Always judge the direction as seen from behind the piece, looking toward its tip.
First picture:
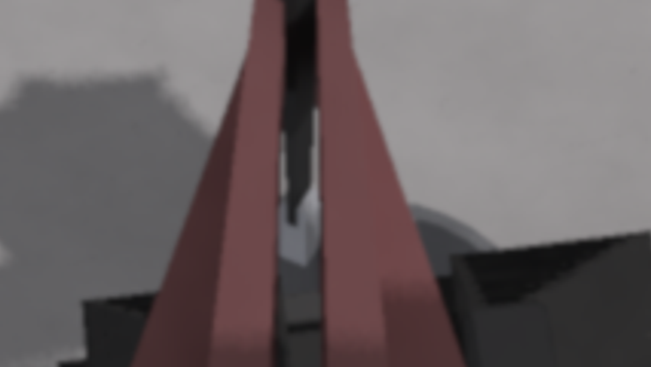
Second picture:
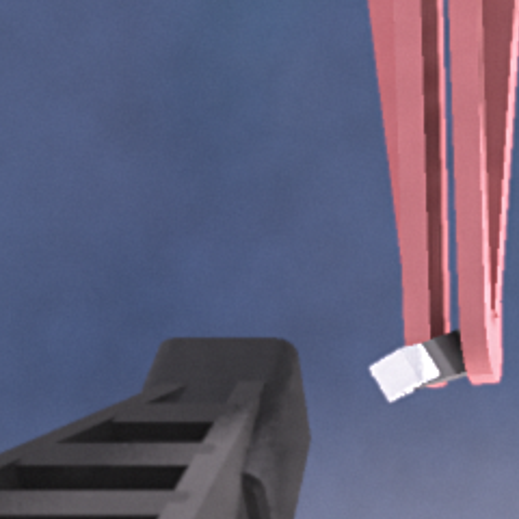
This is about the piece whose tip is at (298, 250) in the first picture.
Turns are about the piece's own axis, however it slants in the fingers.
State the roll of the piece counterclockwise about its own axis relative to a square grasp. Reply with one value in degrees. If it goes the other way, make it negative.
-26.0
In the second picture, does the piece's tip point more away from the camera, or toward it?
toward
